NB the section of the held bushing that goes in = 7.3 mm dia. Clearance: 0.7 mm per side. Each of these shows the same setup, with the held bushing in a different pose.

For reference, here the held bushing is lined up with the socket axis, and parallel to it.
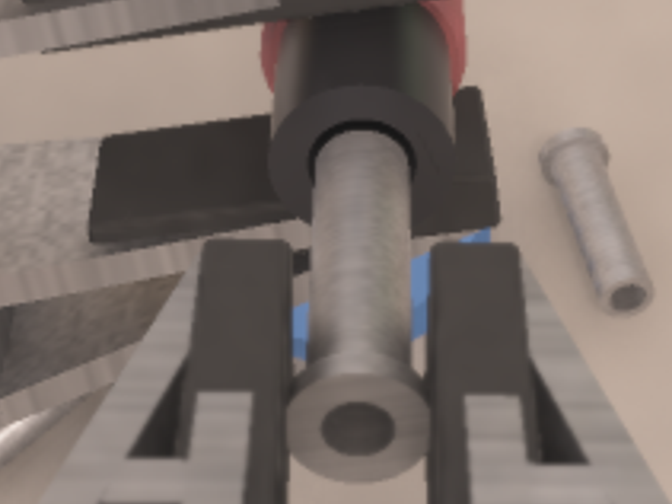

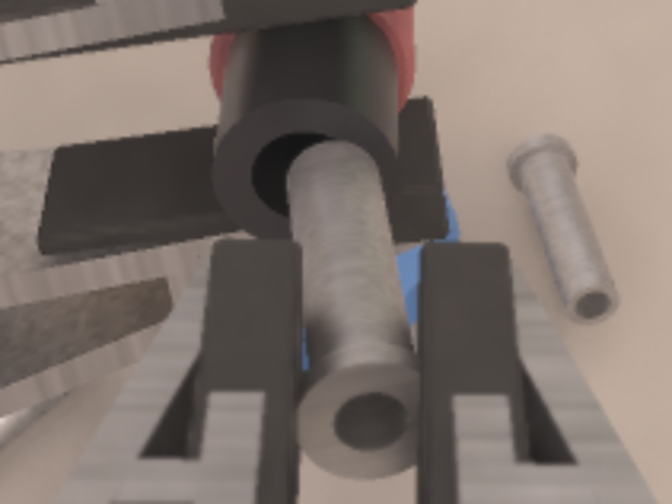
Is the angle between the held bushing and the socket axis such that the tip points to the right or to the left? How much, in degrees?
Left, 6°
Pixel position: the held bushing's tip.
[333, 180]
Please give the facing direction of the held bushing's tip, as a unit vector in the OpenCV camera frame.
[-0.10, -0.51, 0.86]

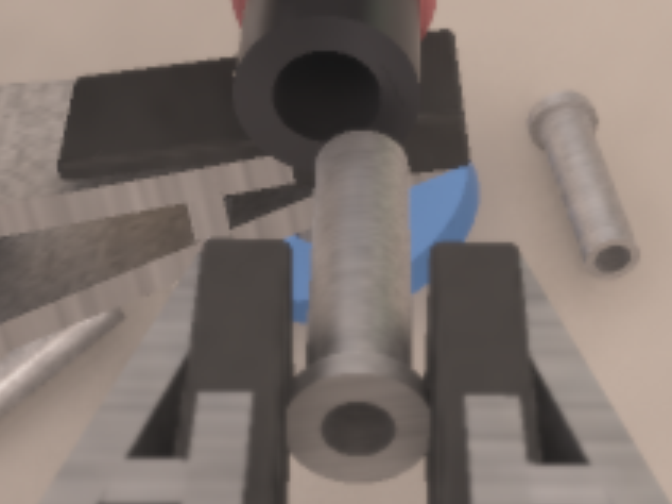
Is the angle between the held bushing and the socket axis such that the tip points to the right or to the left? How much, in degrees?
Left, 1°
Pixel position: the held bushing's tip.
[362, 168]
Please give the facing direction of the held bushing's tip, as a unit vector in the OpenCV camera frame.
[0.00, -0.56, 0.83]

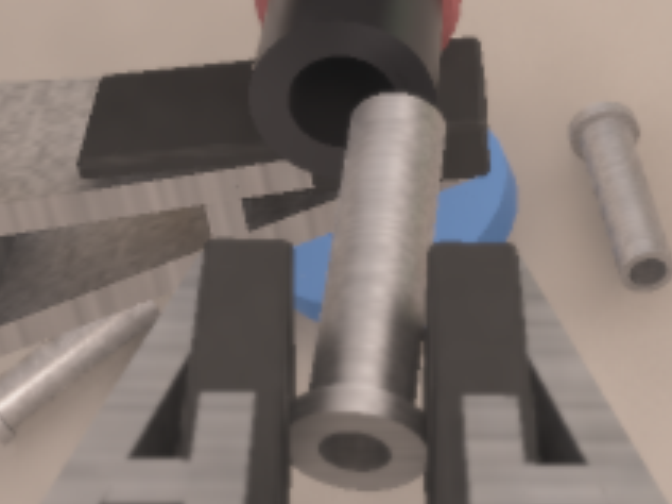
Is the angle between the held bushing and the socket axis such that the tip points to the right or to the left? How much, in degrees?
Right, 1°
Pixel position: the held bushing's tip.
[398, 125]
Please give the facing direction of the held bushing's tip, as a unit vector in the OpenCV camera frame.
[0.11, -0.74, 0.67]

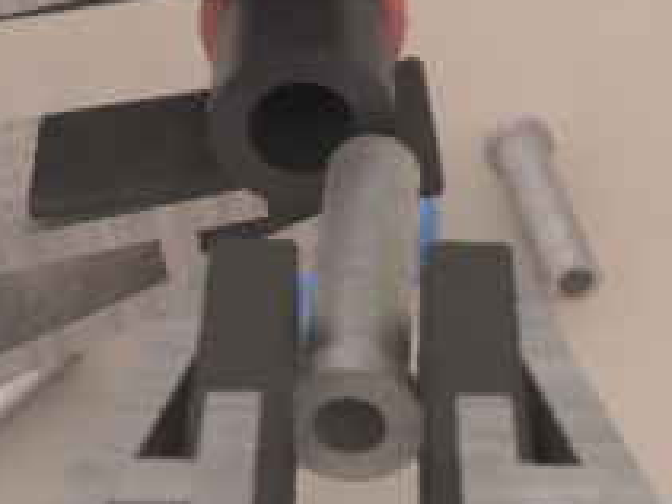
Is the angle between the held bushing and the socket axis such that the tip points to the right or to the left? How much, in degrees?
Right, 5°
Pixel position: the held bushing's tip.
[373, 174]
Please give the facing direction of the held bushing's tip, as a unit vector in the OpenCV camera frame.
[0.05, -0.54, 0.84]

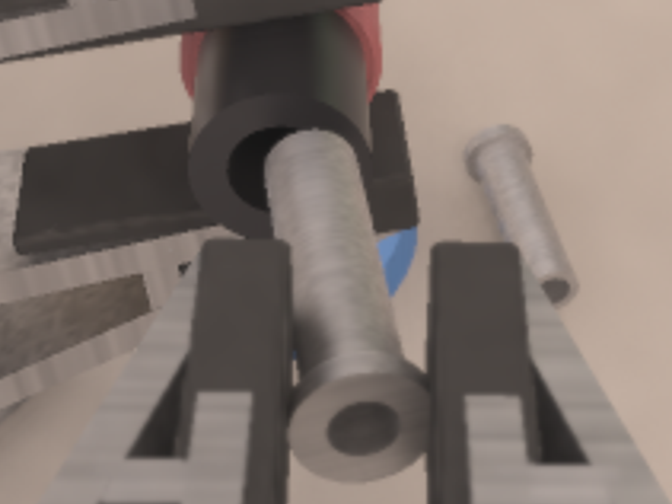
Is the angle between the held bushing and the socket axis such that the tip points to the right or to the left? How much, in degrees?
Left, 6°
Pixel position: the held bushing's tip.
[310, 168]
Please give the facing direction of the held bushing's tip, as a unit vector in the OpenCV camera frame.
[-0.15, -0.56, 0.82]

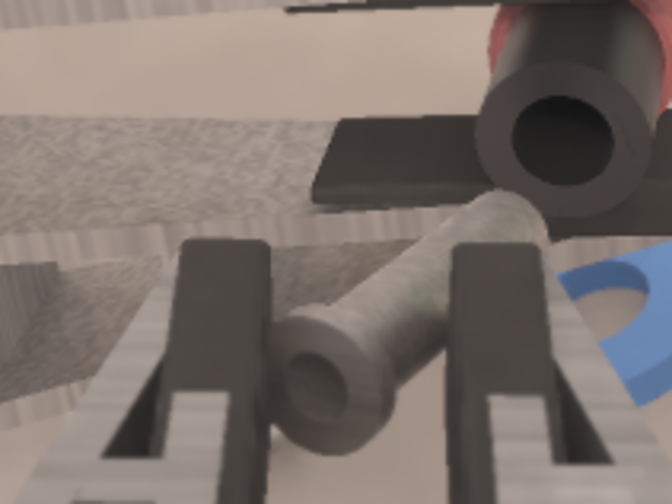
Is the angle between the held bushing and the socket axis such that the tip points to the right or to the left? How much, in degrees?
Right, 18°
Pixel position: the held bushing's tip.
[506, 234]
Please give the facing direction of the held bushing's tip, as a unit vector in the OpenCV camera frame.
[0.49, -0.29, 0.82]

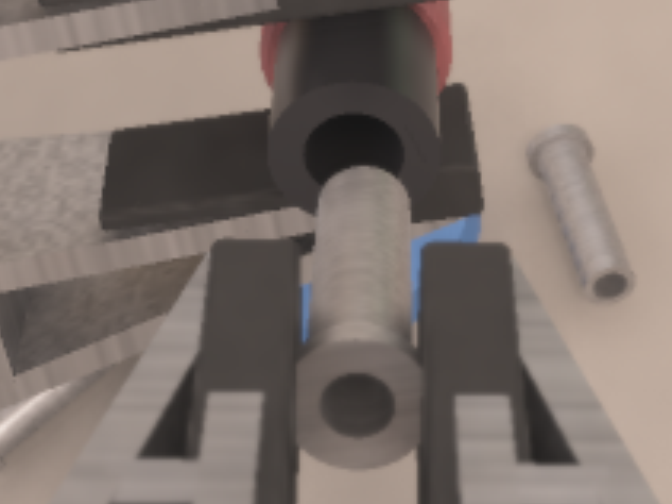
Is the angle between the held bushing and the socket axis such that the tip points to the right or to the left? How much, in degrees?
Right, 1°
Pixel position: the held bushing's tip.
[363, 208]
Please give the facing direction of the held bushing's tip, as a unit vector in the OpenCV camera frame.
[0.01, -0.39, 0.92]
